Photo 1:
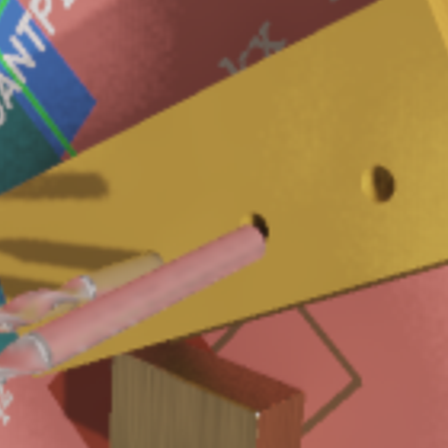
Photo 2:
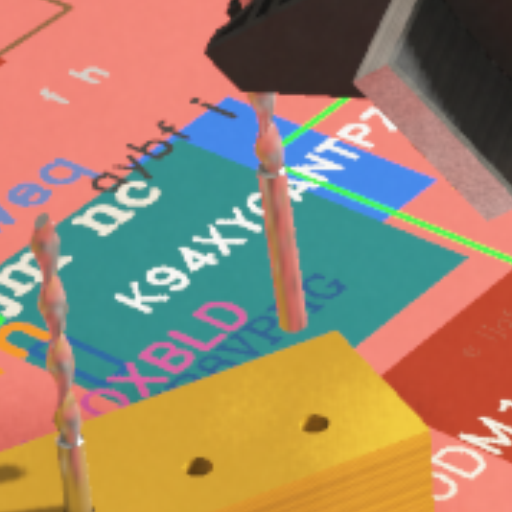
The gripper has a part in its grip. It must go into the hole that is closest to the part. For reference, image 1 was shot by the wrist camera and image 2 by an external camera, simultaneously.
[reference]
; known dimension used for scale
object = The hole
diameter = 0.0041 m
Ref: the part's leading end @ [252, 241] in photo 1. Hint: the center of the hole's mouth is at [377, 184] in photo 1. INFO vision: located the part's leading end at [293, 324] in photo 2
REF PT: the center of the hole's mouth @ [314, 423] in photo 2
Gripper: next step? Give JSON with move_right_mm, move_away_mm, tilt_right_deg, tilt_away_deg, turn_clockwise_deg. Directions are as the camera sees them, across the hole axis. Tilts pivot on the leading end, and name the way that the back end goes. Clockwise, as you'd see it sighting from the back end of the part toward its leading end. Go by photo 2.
{"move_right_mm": 1.8, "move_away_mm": 2.3, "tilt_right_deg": 3, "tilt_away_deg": 8, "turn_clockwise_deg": 0}
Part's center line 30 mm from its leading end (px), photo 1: [18, 361]
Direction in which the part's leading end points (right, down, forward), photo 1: [0.78, -0.33, 0.52]
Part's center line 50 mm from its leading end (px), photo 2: [251, 32]
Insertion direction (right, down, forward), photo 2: [0.04, 0.77, 0.63]
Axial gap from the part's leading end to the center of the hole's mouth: 18.6 mm
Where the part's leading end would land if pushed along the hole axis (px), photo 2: [301, 435]
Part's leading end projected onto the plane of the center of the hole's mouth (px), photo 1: [362, 203]

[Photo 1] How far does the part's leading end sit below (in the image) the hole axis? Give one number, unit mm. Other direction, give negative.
1.3
